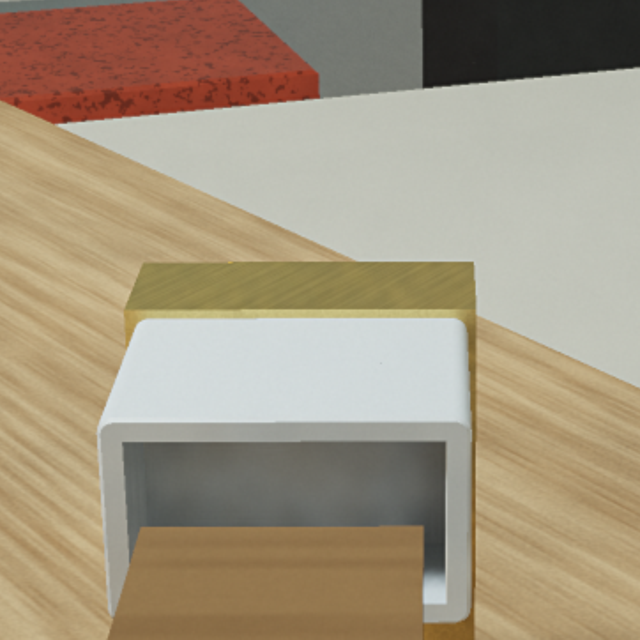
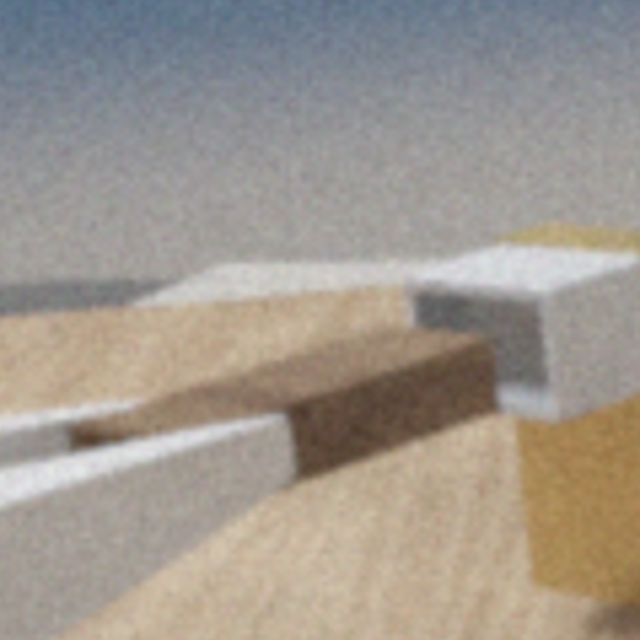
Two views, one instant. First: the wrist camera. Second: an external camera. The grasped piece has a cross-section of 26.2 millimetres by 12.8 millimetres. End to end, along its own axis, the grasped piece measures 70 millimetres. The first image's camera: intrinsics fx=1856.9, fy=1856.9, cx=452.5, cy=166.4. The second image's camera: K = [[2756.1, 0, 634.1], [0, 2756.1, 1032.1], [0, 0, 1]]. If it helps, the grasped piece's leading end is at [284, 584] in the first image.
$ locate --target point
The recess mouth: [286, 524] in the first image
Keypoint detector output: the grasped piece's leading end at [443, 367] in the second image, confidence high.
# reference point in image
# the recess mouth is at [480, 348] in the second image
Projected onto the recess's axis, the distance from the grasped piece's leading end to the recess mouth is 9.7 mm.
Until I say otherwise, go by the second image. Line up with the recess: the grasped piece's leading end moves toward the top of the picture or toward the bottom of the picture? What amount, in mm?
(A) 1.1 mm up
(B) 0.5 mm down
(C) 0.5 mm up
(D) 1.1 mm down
A
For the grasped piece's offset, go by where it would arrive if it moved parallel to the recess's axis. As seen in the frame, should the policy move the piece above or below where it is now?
Above
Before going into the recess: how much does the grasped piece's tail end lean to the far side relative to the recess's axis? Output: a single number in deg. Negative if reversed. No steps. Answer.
0.1
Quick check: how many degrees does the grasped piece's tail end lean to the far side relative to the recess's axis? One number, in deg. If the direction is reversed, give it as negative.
0.1
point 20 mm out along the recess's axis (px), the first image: [269, 636]
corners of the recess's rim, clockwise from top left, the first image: [122, 442], [446, 441], [445, 603], [131, 604]
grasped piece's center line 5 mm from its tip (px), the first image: [280, 613]
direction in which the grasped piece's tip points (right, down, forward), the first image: [-0.01, -0.32, 0.95]
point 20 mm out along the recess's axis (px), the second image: [398, 375]
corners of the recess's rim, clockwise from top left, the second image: [411, 289], [540, 302], [551, 408], [424, 391]
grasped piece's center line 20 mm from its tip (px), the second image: [359, 396]
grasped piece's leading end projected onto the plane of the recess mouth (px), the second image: [483, 354]
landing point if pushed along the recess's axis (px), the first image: [291, 533]
